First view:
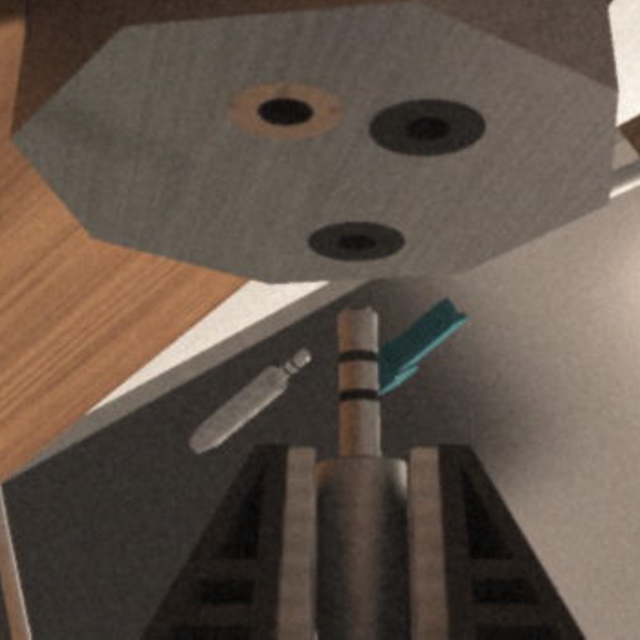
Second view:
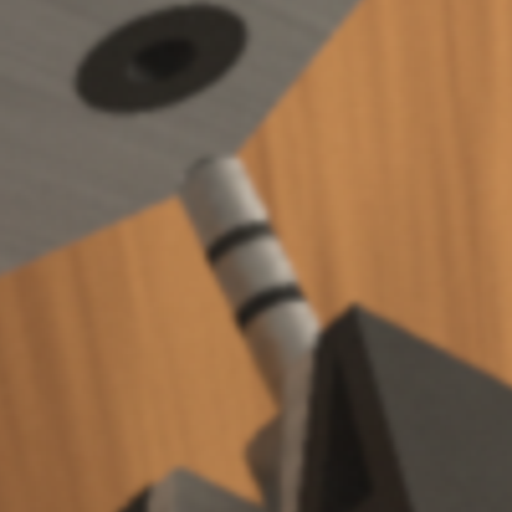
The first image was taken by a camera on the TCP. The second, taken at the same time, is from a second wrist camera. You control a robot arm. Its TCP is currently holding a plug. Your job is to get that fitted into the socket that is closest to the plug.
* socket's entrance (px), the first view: x=356, y=242
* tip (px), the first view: x=357, y=309
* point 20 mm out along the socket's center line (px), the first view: x=358, y=453
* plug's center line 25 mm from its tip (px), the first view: x=363, y=598
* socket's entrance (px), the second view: x=161, y=60
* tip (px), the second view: x=204, y=169
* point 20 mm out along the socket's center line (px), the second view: x=294, y=409
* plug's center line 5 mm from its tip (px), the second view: x=244, y=255
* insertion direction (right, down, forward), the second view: [-0.35, -0.74, 0.58]
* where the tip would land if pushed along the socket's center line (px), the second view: x=162, y=59
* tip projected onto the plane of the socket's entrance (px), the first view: x=356, y=242
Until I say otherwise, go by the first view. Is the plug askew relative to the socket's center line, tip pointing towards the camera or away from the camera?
towards
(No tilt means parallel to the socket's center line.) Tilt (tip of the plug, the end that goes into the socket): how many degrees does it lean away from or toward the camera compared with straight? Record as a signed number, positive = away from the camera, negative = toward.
-5°
